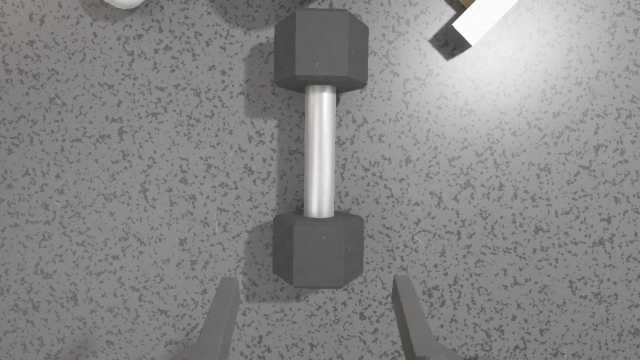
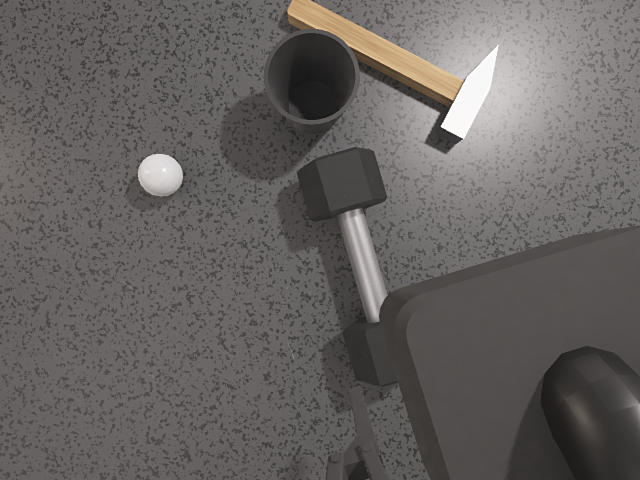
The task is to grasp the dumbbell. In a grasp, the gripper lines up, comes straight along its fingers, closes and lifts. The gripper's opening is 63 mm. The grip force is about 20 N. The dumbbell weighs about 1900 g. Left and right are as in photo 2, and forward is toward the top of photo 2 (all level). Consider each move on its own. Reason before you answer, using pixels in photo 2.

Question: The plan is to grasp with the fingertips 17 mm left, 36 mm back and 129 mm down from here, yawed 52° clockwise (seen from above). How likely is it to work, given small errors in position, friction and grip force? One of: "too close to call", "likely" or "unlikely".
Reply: Open fingertips: (332, 351) and (392, 393)
Their height above the table: 50 mm
Way in: clear.
The fingers overlap it by 9 mm from their tips.
They meet a corner or a slope.
That's too steep for friction to hold.
Answer: unlikely

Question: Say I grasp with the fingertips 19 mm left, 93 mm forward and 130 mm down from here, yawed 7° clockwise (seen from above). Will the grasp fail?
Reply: Open fingertips: (323, 229) and (395, 216)
Their height above the table: 49 mm
Way in: clear.
Between the pads: nothing. They close 3 mm short of it.
Answer: Yes
